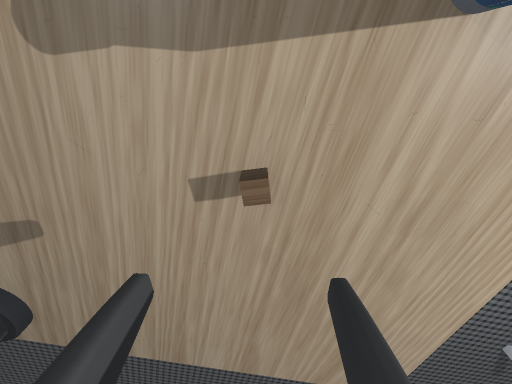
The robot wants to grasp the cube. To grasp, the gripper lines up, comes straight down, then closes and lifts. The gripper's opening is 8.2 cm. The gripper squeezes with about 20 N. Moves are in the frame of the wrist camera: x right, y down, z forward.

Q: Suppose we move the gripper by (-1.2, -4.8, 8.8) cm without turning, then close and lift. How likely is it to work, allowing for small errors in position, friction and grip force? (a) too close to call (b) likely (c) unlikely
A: b

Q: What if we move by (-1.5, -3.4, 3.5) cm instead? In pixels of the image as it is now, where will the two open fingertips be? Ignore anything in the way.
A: (152, 206) and (286, 208)

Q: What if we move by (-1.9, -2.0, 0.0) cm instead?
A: (109, 241) and (286, 244)
